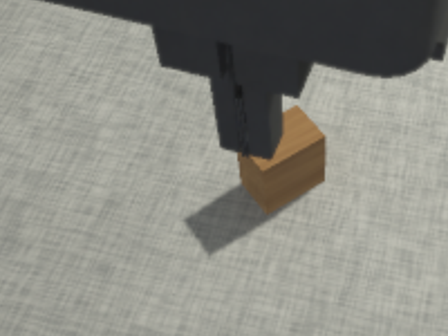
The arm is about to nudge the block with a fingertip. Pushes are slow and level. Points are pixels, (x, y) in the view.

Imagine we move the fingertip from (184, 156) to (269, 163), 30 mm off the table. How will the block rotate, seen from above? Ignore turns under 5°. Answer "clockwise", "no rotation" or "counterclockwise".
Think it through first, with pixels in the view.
In the view, it goes mostly right.
The center of mass is at (281, 160). Projected to the push's height, it's at (280, 142).
The push's line passes below the center of mass.
Pushing right, below the center of mass, turns it counterclockwise.
Answer: counterclockwise
